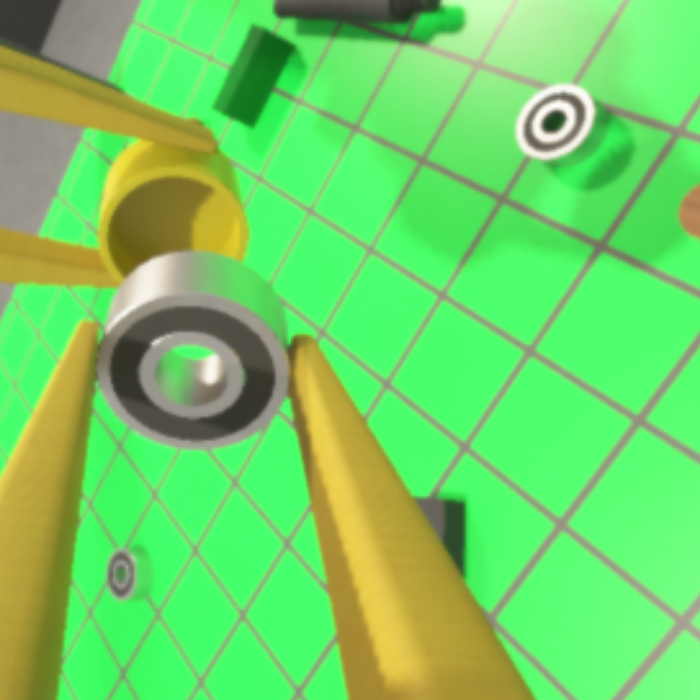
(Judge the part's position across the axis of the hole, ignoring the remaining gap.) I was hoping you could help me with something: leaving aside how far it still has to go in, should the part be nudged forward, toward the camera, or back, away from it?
back
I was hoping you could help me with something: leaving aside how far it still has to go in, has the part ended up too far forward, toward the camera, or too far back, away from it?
forward
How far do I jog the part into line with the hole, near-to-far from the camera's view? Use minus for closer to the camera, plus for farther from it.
+11 mm
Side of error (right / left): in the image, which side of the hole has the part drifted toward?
Right
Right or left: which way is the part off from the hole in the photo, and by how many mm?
Right, 5 mm
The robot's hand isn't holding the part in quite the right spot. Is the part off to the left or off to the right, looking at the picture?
It's off to the right.
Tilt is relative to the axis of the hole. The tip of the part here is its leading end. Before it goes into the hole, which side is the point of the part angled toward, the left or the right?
It's angled toward the right.
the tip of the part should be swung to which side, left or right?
left
